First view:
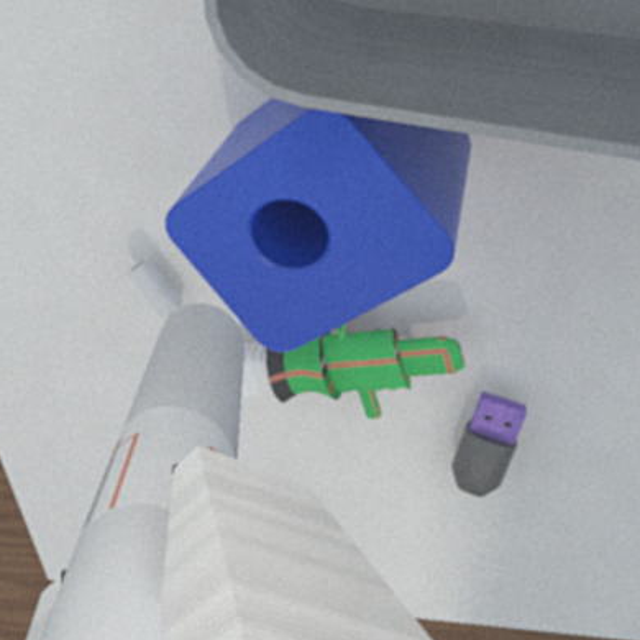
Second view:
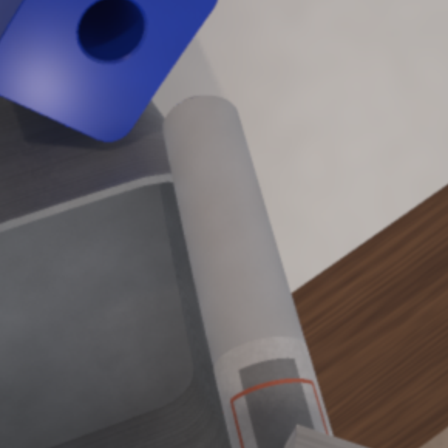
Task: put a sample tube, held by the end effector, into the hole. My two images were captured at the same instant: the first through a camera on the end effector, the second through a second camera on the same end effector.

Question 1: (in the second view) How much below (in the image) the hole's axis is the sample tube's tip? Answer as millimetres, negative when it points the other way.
2.1
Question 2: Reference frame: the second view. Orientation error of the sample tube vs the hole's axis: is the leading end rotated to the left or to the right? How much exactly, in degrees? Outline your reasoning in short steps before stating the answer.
Leading end at [200, 120]
50 mm back along its center line: [255, 338]
If it were straight, that would be at [312, 261]
The difference has a component of 52.2 px to the left
At about 6.01 px/mm, that's 52.2 / 6.01 = 8.7 mm
Its back end leans asin(8.7 / 50) = 10° that way, so its leading end points to the right
Final answer: Right, 10 degrees
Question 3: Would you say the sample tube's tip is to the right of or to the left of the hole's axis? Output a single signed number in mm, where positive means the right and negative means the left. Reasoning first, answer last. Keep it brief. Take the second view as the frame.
Leading end at [200, 120], hole at [112, 30]
Gap along the axis ≈ 53.5 mm
Pushed straight in, it lands at [130, 33]
Its miss has a component of 18.1 px to the right
Scale that way ≈ 3.81 px/mm
Offset = 18.1 / 3.81 = 4.8 mm
Final answer: 4.8
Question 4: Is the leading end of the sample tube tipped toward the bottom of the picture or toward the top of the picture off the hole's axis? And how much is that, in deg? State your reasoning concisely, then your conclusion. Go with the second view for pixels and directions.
Leading end at [200, 120]
50 mm back along its center line: [255, 338]
If it were straight, that would be at [312, 261]
The difference has a component of 73.1 px toward the bottom of the picture
At about 4.68 px/mm, that's 73.1 / 4.68 = 15.6 mm
Its back end leans asin(15.6 / 50) = 18° that way, so its leading end points toward the top of the picture
Final answer: Up, 18 degrees
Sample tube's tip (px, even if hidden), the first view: [201, 342]
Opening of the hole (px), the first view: [288, 235]
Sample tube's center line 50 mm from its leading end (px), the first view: [177, 451]
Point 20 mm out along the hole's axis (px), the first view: [267, 276]
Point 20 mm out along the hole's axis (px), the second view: [132, 57]
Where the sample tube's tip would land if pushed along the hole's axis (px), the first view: [269, 222]
